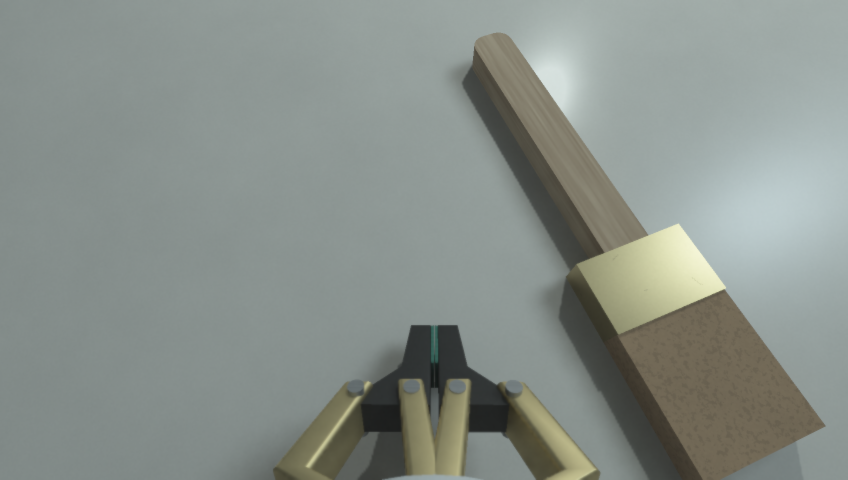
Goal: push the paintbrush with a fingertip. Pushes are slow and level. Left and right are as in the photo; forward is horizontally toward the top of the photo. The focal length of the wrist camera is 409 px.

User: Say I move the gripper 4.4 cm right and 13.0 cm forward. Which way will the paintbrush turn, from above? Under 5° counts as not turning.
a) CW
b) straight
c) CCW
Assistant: a

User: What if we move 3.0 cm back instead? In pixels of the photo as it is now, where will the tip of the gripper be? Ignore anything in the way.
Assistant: (435, 434)

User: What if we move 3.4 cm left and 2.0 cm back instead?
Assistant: (328, 400)

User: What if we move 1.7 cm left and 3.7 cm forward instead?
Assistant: (388, 238)

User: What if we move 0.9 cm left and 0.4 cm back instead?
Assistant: (406, 351)
